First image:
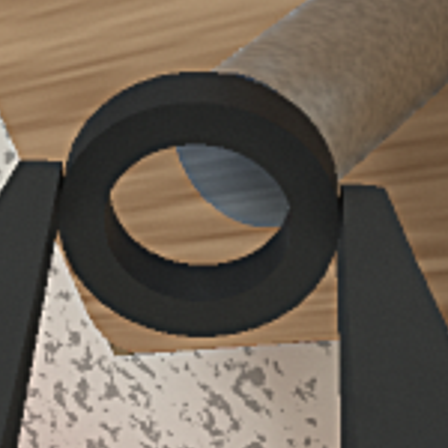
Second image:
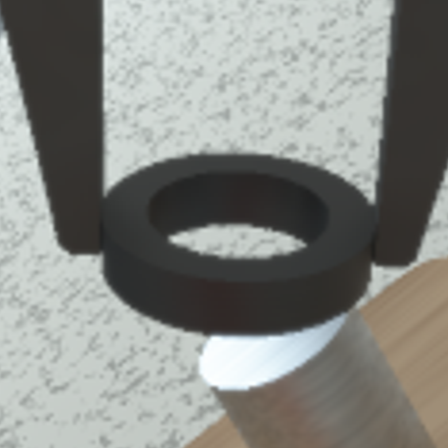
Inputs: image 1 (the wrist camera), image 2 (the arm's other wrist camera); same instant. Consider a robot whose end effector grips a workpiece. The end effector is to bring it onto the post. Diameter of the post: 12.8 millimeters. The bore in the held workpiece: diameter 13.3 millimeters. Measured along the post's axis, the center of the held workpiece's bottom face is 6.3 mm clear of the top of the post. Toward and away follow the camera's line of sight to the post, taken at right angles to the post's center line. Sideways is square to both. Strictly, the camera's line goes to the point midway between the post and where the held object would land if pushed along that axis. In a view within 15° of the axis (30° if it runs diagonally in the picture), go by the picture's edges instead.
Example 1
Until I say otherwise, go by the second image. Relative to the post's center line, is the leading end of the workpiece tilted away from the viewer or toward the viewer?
Away

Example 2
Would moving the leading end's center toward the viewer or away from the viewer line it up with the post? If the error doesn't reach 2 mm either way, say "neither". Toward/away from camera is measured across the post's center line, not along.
neither

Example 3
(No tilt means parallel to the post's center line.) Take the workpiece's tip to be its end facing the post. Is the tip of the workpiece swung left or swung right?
It's swung left.

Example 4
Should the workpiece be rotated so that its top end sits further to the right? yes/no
no
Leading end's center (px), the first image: (200, 190)
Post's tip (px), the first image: (244, 151)
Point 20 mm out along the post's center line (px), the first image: (90, 277)
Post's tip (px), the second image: (274, 331)
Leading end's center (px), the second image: (236, 268)
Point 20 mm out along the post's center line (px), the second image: (143, 114)
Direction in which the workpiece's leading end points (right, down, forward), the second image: [-0.02, 0.84, 0.55]
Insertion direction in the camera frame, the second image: [0.48, 0.74, 0.47]
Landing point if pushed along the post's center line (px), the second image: (274, 332)
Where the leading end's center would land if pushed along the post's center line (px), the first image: (245, 153)
